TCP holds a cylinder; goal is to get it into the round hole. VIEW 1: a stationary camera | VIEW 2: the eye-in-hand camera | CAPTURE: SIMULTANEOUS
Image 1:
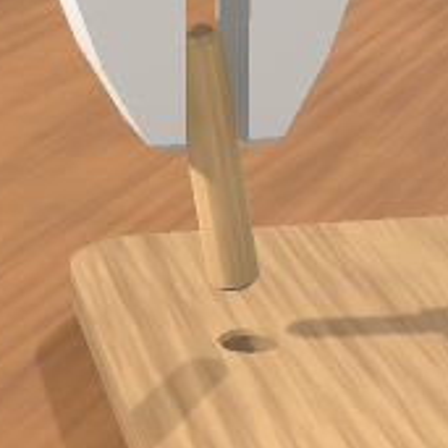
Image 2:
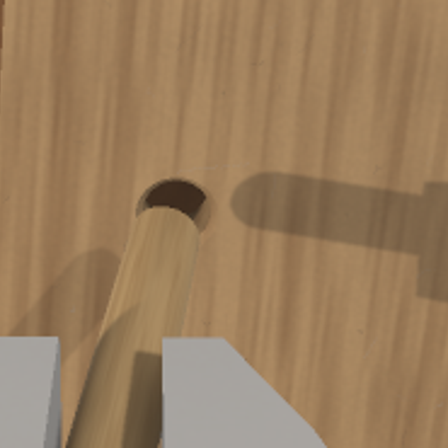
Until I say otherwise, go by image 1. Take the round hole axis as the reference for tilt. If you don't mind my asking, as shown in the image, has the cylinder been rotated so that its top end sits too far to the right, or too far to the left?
Its top end sits 8° too far to the left.

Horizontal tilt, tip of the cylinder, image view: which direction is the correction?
Left

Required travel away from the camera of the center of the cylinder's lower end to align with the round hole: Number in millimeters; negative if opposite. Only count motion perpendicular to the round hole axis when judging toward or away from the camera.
-3

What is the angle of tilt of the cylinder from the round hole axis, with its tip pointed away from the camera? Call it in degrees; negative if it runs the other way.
7

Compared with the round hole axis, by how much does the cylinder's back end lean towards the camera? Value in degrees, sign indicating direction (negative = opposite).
7

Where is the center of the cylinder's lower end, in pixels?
[235, 282]

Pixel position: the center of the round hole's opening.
[250, 340]

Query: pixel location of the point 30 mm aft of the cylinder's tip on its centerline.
[203, 91]

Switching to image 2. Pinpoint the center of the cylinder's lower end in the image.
[166, 230]

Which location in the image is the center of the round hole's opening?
[176, 215]

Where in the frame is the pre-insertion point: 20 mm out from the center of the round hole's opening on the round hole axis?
[181, 328]

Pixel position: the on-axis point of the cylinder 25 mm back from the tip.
[120, 413]

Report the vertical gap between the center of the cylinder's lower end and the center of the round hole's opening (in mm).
8 mm

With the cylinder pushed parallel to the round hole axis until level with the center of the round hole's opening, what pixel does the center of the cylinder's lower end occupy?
[165, 191]

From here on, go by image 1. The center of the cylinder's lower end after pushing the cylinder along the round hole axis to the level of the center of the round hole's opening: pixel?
[235, 333]

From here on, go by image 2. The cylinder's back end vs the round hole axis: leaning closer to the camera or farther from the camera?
Farther

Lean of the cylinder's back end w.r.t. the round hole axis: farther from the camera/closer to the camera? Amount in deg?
Farther, 4°
